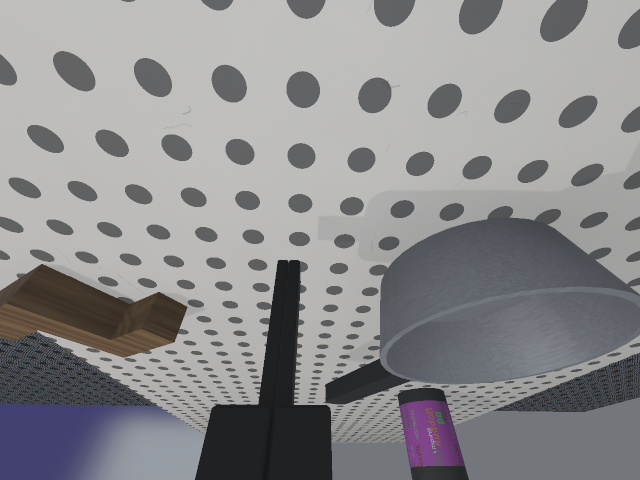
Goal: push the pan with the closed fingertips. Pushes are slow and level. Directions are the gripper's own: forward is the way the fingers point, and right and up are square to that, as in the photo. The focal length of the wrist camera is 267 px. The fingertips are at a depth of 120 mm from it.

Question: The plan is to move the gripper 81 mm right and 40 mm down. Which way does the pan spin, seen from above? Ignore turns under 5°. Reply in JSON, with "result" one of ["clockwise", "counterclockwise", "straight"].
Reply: {"result": "straight"}

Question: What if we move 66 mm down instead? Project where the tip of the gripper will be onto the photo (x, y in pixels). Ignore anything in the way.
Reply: (294, 333)
